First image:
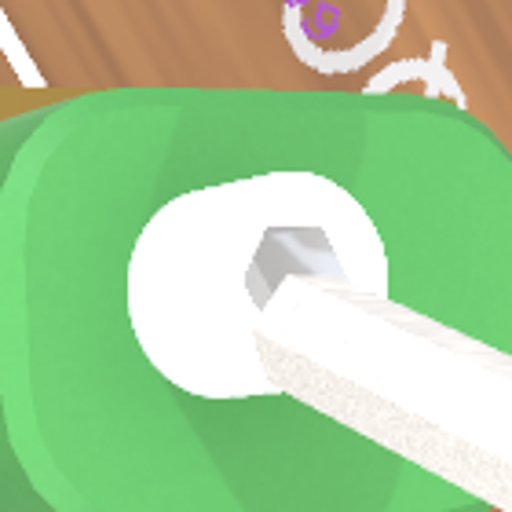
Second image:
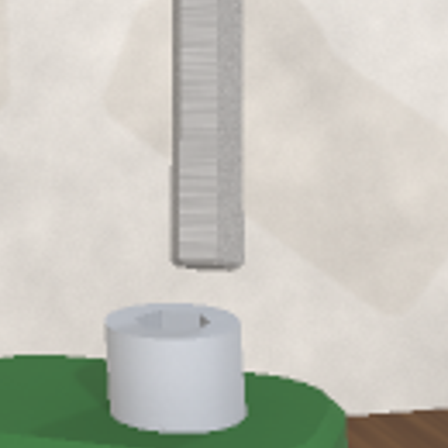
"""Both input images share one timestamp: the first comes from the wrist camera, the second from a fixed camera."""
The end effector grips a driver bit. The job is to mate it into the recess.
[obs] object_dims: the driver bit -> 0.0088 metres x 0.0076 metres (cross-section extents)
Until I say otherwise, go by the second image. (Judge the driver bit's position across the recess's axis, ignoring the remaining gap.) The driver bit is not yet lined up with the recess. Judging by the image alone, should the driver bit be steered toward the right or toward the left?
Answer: Toward the left

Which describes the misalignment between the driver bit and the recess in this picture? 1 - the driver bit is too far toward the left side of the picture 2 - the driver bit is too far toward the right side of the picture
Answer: 2

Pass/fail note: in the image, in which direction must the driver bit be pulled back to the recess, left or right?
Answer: Left

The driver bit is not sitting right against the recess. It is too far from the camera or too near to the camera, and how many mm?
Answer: Too far from the camera, by 2.7 mm.

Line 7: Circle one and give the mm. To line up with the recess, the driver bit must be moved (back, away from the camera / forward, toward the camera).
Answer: Forward, toward the camera, 2.7 mm

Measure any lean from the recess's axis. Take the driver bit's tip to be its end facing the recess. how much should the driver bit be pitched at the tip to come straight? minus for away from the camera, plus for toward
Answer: -20°

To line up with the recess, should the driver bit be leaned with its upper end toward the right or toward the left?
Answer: Its upper end should be leaned toward the left.

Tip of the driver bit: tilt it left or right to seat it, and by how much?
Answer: Right by 4°
